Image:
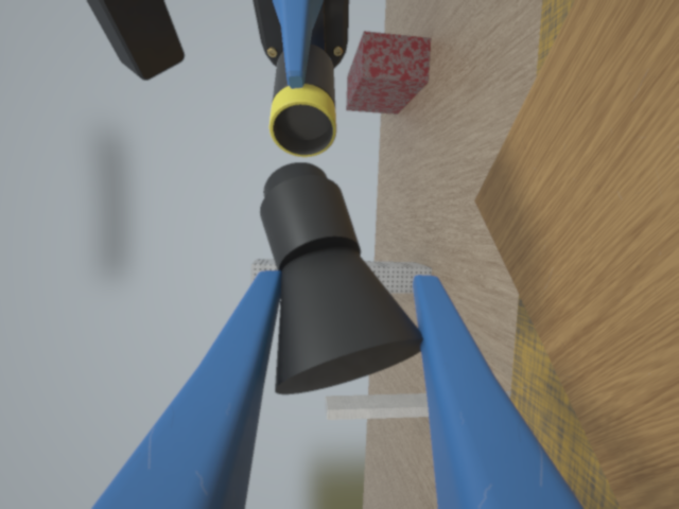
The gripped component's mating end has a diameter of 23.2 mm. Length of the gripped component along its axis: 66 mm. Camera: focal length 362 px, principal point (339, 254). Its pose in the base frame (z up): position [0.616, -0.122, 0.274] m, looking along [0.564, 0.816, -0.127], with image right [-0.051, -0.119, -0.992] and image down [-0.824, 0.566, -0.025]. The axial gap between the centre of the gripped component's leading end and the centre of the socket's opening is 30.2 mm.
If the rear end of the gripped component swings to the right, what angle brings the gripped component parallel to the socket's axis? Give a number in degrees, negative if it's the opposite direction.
-15.0
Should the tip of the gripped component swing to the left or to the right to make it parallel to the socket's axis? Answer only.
Right
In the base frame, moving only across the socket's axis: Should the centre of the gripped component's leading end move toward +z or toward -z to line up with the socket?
-z
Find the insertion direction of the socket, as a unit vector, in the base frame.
[1.00, 0.00, -0.02]
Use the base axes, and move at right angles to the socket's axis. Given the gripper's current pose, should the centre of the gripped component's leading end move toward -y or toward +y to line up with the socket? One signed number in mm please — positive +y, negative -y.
-1
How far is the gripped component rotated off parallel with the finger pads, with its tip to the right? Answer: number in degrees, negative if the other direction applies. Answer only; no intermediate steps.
-19.0
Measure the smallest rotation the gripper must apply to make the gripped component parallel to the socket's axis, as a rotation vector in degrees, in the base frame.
[0, 15, -1]
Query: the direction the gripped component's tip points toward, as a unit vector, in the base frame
[0.97, 0.01, 0.24]
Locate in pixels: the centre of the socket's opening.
(303, 131)
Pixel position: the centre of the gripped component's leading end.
(295, 186)
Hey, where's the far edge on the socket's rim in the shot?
(301, 155)
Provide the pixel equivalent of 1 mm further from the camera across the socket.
2.1
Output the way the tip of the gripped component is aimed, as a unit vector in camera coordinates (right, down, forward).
[-0.29, -0.80, 0.53]
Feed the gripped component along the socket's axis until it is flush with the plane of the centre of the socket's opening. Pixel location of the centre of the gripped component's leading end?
(298, 132)
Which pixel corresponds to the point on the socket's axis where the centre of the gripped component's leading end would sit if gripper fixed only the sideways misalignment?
(301, 185)
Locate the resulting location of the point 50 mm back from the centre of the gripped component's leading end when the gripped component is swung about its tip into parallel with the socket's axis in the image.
(289, 316)
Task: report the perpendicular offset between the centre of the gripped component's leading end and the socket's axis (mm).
2 mm
